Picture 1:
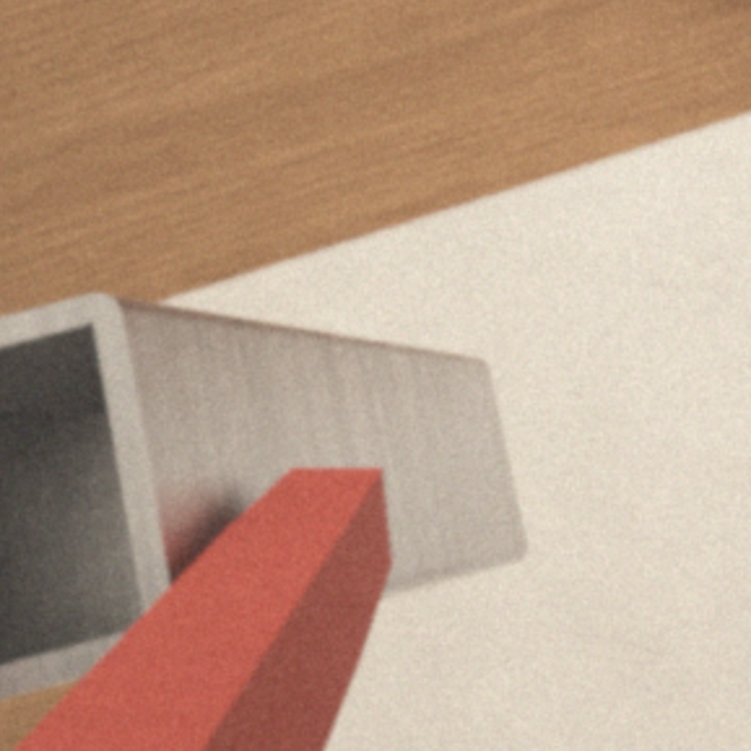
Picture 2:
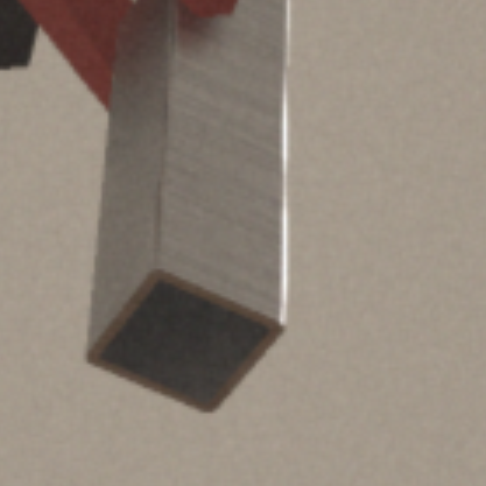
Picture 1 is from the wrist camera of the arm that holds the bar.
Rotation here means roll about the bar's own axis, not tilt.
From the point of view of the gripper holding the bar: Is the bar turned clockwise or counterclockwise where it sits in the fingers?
Counterclockwise
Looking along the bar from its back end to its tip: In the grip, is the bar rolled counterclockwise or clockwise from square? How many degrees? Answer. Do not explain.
Counterclockwise, 16°
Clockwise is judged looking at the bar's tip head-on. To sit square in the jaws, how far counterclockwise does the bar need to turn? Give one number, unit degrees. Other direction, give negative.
+16
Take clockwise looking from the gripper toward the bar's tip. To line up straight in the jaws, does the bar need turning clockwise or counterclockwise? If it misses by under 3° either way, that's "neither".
Clockwise
